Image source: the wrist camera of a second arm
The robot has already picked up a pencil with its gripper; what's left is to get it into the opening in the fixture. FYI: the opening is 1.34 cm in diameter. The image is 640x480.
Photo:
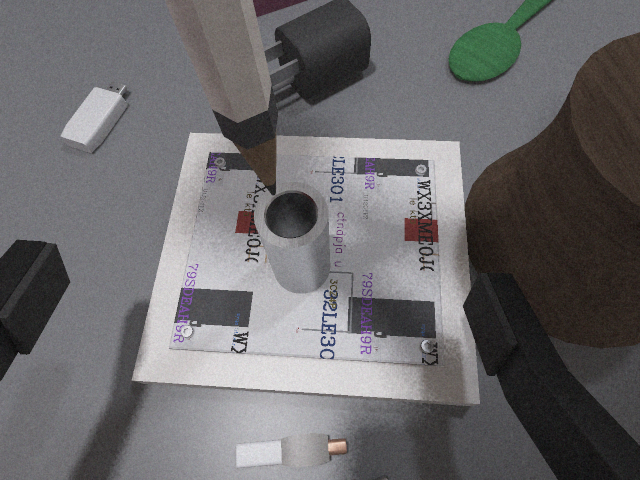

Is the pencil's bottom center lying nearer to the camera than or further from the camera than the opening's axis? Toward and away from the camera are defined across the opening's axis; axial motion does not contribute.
nearer

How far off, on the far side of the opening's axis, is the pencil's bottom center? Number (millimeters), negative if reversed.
-1.9

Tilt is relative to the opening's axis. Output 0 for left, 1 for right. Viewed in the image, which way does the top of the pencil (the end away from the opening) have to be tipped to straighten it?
1

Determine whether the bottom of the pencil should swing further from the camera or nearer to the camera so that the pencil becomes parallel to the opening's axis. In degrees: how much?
nearer, 1°

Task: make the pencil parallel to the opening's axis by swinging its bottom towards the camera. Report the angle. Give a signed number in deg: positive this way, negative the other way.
1
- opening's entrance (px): (291, 213)
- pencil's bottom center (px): (273, 193)
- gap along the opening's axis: 14.9 mm
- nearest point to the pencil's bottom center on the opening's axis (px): (284, 183)
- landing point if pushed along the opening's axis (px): (281, 222)
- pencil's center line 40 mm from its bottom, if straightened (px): (237, 53)
